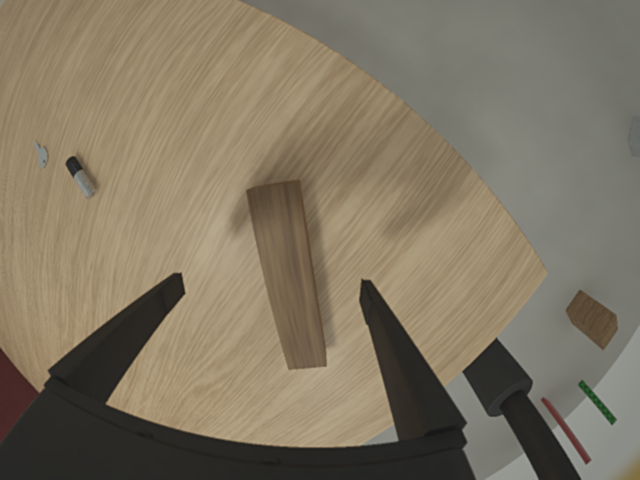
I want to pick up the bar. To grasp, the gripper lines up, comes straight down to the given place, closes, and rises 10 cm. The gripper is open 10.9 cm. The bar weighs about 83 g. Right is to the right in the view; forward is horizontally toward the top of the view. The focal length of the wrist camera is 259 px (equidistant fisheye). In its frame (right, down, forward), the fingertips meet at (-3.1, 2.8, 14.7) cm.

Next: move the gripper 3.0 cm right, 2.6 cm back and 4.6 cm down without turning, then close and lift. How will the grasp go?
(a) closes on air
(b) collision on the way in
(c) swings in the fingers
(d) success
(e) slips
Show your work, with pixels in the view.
Open fingertips: (249, 287) and (385, 289)
Their height above the table: 1.5 cm
Way in: clear.
The fingers overlap it by 0.9 cm from their tips.
Width at the pads: 3.6 cm
Once gripped, the pads press on it head-on.
Weight: about 83 g
Center of mass: (292, 286), 0.1 cm horizontally from the middle of where it's gripped
The pads can hold that.
Answer: d

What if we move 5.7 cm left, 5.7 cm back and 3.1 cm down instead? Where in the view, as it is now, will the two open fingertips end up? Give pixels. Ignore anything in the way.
(159, 321) and (277, 334)

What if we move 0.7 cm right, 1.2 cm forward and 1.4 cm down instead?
(199, 257) and (368, 261)

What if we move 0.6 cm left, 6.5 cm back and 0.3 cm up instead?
(196, 361) and (344, 371)

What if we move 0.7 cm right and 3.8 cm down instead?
(214, 260) and (361, 264)

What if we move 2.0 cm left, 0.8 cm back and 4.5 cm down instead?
(188, 266) and (323, 271)

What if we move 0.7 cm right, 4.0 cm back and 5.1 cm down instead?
(226, 297) and (355, 302)

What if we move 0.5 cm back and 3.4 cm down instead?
(204, 269) and (351, 273)

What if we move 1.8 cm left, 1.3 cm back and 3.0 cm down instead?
(184, 279) and (327, 286)
